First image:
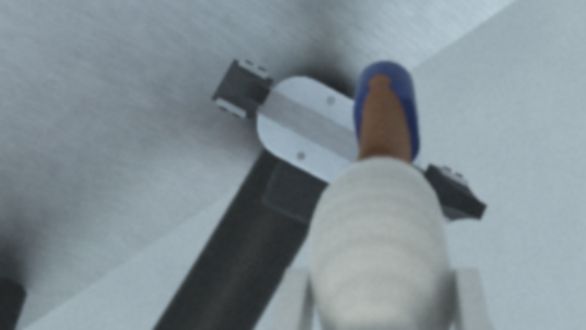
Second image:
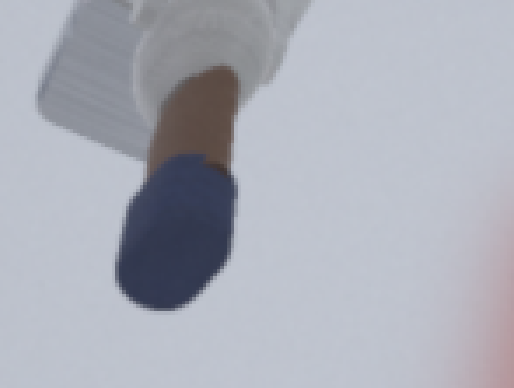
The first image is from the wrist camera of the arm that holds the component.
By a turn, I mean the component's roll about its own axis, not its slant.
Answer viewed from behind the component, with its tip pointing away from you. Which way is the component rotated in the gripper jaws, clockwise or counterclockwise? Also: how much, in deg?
9° counterclockwise

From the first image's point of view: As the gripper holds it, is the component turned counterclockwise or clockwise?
counterclockwise

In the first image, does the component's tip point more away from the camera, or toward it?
away
